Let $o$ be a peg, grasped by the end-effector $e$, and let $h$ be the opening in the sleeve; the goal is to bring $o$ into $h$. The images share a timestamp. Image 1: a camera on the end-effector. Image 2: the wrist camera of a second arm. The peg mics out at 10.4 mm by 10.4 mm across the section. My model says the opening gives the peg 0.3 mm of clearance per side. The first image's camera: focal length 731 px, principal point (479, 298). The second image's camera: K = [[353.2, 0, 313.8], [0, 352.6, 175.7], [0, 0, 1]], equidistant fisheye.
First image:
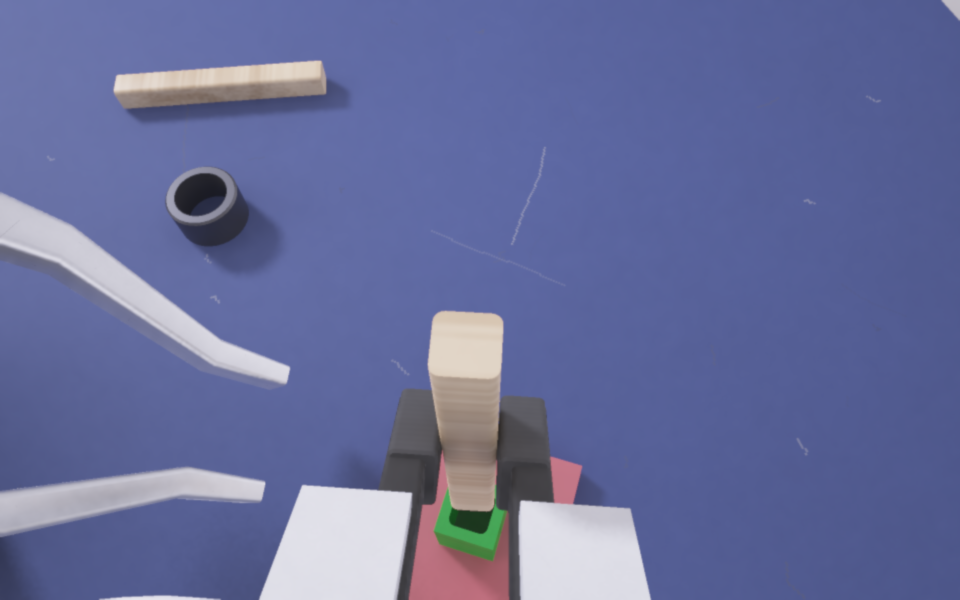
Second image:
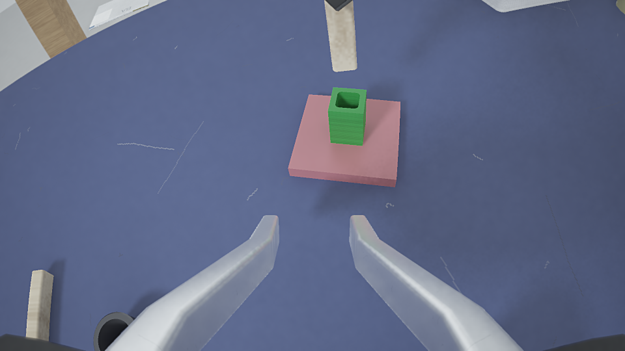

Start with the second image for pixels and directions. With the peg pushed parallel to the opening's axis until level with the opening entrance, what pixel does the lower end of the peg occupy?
(345, 99)
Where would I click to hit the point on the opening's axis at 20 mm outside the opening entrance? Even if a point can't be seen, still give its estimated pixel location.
(346, 67)
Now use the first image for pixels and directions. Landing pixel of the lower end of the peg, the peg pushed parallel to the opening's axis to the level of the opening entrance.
(475, 506)
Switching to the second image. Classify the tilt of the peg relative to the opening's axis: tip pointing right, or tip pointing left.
right
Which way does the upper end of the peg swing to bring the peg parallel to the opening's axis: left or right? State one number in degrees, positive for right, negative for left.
2
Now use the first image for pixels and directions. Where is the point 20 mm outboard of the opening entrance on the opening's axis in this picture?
(470, 494)
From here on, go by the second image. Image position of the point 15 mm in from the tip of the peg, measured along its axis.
(341, 35)
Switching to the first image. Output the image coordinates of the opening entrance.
(472, 509)
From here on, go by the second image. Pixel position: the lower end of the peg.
(344, 63)
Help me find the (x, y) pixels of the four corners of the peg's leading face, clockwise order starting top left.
(331, 57), (354, 55), (357, 69), (333, 72)
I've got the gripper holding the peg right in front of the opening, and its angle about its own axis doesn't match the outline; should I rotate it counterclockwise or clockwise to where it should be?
Rotate it 14° clockwise.
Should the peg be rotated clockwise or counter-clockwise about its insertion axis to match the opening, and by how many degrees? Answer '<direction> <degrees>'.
clockwise 14
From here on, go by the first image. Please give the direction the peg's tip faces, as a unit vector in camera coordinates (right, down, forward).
[0.01, 0.48, 0.88]
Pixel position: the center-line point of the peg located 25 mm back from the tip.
(471, 459)
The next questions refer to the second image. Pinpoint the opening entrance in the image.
(347, 99)
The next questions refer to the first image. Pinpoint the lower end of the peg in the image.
(473, 488)
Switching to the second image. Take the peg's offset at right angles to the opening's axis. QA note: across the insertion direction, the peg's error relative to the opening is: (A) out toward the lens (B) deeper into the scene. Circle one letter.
B
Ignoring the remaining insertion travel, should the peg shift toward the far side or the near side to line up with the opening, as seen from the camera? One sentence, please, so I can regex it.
It should shift toward the near side.
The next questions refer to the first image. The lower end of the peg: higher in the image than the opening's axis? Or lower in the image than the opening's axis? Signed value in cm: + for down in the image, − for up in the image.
-0.10
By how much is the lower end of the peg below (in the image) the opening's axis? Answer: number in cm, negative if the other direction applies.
-0.10
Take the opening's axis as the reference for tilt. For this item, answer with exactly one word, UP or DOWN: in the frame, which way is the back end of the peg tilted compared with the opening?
UP
